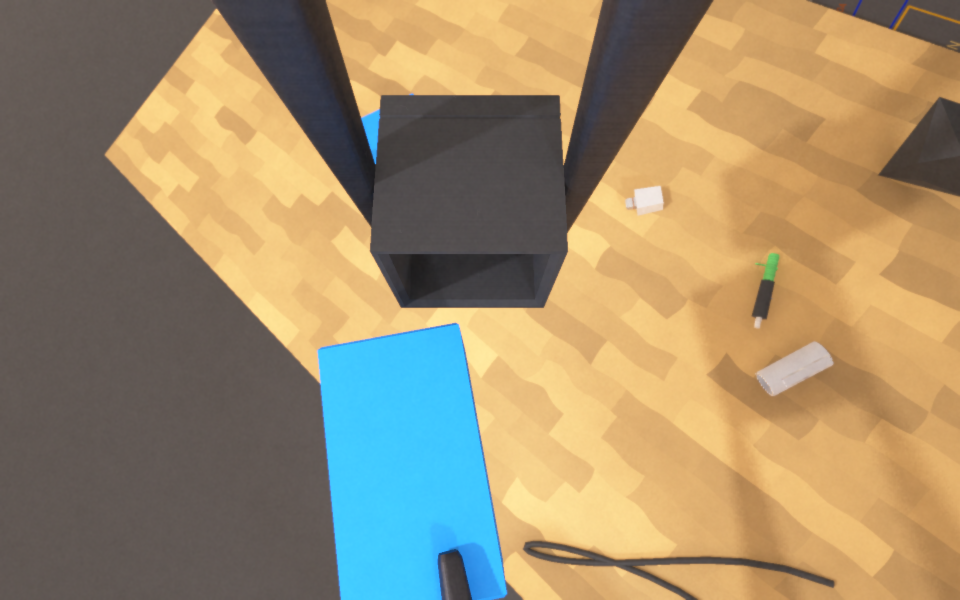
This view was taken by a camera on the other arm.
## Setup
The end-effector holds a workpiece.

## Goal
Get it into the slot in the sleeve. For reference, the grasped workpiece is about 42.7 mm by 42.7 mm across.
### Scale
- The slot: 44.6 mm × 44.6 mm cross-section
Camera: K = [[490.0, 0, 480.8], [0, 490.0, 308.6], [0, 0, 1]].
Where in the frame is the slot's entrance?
(470,284)

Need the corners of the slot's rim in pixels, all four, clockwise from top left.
(386,256), (552,256), (534,305), (409,305)

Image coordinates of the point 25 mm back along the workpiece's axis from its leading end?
(411,422)

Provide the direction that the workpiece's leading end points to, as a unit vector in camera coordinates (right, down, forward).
[-0.18, -0.95, 0.27]

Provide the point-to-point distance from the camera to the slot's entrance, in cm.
15.3 cm

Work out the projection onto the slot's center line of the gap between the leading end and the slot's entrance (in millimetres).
16.3

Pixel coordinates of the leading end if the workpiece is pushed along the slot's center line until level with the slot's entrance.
(402,302)

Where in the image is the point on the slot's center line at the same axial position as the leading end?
(470,335)

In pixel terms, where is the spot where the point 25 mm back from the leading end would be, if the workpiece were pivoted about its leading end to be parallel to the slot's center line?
(397,423)

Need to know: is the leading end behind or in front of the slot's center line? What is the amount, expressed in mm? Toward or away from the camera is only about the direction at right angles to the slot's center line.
21.6 mm behind

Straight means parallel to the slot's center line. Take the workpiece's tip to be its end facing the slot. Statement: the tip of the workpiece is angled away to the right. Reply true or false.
false

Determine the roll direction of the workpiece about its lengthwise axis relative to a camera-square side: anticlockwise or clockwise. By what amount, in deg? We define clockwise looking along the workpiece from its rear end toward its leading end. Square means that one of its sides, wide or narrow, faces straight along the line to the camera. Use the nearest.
8.3° anticlockwise

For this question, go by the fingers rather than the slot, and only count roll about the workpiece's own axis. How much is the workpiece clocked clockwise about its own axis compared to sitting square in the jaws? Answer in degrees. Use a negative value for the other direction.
-22.4

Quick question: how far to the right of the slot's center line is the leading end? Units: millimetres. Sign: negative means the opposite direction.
-22.3

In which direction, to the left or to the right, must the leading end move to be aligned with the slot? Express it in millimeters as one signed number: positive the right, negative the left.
22.3
